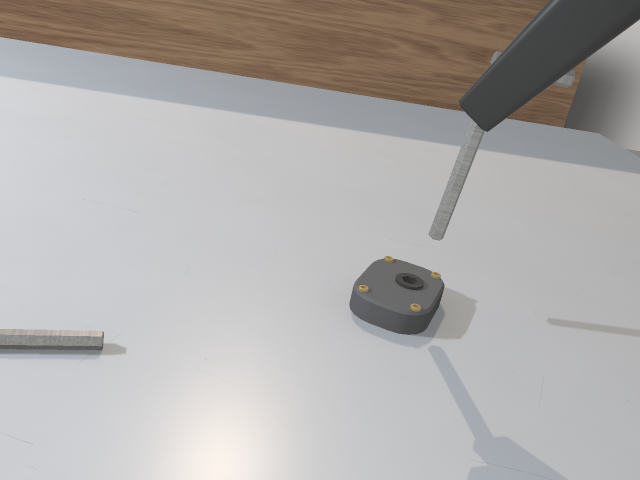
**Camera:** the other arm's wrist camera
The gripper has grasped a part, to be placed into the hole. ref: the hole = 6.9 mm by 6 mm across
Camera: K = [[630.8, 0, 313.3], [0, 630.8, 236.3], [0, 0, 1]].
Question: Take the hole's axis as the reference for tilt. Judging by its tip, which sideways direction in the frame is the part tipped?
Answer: Left
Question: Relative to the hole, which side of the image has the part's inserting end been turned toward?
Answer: Left
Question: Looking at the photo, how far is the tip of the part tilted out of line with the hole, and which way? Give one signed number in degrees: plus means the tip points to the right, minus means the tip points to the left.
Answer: -5°
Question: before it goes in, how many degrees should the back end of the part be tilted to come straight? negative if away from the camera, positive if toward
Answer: -5°
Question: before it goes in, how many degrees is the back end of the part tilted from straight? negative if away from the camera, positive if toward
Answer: +5°
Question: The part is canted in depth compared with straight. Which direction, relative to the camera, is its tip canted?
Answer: Away from the camera
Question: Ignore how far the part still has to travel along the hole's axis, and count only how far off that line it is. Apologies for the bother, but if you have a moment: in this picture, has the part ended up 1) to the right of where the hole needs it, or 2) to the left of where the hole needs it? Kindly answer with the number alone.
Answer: 1
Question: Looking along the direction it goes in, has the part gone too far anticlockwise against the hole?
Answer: Yes
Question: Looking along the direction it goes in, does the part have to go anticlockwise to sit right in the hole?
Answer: No
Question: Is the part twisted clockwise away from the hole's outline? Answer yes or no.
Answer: No
